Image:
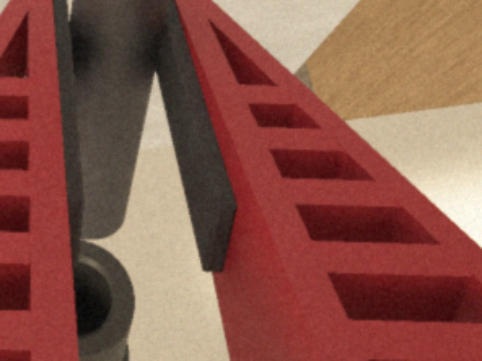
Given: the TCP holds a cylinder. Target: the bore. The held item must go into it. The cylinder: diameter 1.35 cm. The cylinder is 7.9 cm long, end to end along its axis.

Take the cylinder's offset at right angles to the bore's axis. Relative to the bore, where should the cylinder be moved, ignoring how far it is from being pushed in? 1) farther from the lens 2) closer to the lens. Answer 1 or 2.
2
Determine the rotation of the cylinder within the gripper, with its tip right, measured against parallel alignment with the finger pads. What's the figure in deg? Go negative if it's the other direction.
-3
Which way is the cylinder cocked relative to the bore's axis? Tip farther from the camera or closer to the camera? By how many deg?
Closer, 15°
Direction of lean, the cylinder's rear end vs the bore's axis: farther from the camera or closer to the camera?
Farther
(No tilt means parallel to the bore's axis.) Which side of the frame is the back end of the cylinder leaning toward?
Right
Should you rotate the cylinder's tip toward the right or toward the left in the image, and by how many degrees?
Toward the right, 2°
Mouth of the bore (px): (74, 295)
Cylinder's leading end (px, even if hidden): (84, 214)
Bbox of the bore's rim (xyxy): [36, 259, 112, 334]
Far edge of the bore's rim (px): (78, 259)
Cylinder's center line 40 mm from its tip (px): (117, 18)
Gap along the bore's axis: 27.3 mm
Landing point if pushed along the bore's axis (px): (76, 284)
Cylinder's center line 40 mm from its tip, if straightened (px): (101, 67)
